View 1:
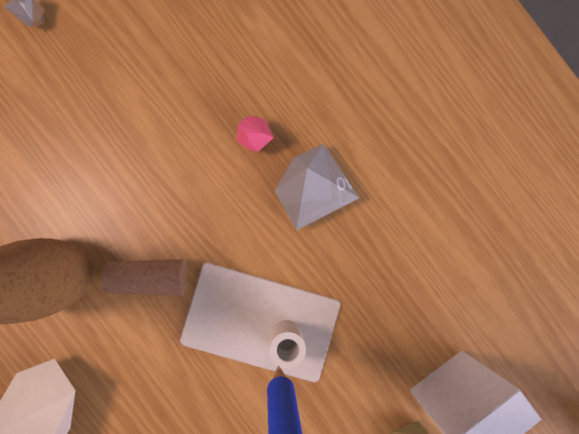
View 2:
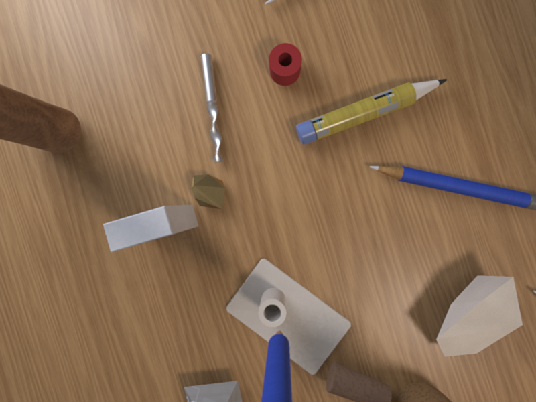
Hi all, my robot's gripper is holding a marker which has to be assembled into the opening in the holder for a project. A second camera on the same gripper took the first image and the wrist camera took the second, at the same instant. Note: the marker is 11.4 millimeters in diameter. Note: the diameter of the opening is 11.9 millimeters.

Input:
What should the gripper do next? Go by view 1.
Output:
Swing the marker's rear end 4° to the near side, pivoting on its leading end. Move the marker 5.4 mm right. Then guide it straight in.
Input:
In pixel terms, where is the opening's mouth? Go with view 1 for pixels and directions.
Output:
[287, 350]
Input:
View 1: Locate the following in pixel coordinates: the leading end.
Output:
[278, 366]
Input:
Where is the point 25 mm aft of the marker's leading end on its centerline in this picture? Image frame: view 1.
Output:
[280, 391]
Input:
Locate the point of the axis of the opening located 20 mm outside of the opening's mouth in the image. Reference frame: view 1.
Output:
[289, 362]
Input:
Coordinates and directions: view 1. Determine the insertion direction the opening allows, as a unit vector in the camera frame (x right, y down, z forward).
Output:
[-0.04, 0.02, 1.00]
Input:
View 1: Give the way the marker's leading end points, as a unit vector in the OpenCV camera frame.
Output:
[-0.07, -0.05, 1.00]
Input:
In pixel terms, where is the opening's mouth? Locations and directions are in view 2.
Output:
[272, 313]
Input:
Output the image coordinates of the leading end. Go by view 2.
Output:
[279, 330]
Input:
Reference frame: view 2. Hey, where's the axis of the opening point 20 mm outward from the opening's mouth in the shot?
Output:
[271, 324]
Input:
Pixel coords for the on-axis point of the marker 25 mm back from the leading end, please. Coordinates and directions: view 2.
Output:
[278, 345]
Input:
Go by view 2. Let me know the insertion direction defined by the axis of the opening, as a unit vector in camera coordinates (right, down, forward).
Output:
[0.04, 0.00, 1.00]
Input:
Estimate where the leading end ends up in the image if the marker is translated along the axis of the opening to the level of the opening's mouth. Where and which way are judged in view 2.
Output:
[279, 315]
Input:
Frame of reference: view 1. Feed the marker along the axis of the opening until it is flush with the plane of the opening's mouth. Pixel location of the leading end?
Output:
[277, 350]
